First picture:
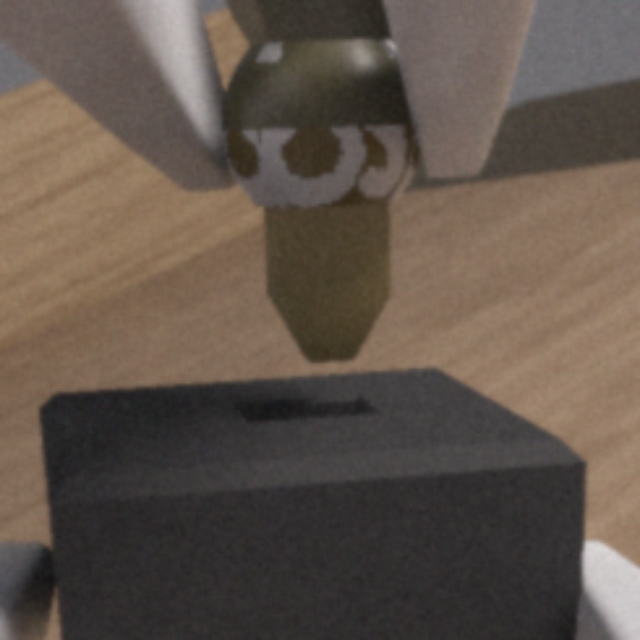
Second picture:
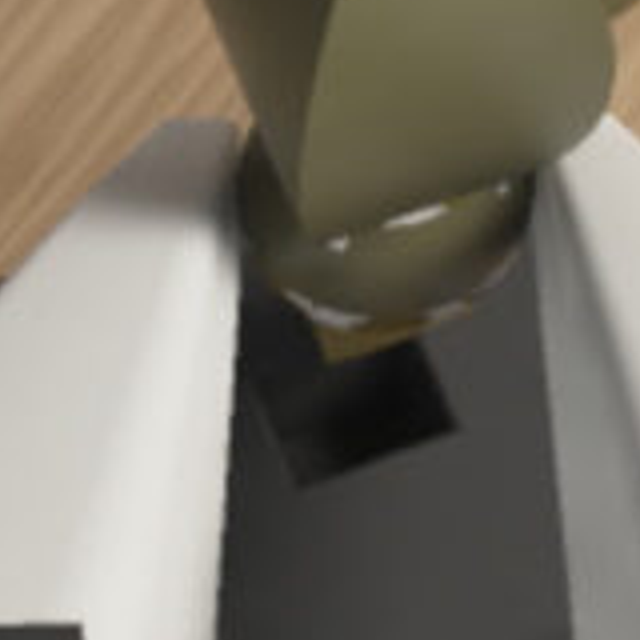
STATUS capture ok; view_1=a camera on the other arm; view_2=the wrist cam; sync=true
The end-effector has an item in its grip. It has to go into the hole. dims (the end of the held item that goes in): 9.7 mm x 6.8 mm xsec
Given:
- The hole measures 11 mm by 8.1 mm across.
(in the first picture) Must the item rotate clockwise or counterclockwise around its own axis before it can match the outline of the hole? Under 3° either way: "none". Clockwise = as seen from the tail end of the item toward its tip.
none

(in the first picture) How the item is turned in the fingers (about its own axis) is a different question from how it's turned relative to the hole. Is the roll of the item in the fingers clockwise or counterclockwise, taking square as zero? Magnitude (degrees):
21° counterclockwise
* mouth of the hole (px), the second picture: (352, 402)
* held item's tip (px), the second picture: (378, 327)
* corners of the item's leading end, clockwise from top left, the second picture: (342, 319), (398, 298), (415, 334), (358, 355)

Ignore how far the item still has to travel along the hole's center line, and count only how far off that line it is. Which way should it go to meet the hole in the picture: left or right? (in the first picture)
Left

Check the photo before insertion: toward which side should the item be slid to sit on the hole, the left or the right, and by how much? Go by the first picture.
The left, 2 mm
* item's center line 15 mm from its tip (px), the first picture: (325, 185)
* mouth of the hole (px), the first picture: (304, 408)
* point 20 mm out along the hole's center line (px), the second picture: (355, 274)

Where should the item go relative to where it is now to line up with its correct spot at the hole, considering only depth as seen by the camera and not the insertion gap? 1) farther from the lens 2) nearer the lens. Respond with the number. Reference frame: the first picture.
2
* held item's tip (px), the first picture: (329, 359)
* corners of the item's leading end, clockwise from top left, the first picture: (304, 358), (347, 356), (354, 360), (310, 363)
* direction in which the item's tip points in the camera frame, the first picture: [0.03, 0.95, 0.32]
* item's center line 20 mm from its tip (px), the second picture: (386, 185)
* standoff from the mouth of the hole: 4 mm
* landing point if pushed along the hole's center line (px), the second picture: (377, 348)

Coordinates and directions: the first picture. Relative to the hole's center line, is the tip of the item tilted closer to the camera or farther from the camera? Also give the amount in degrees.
0°
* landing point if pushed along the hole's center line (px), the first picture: (330, 399)
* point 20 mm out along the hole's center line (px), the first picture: (296, 171)
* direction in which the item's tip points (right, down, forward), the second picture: [-0.05, 0.47, 0.88]
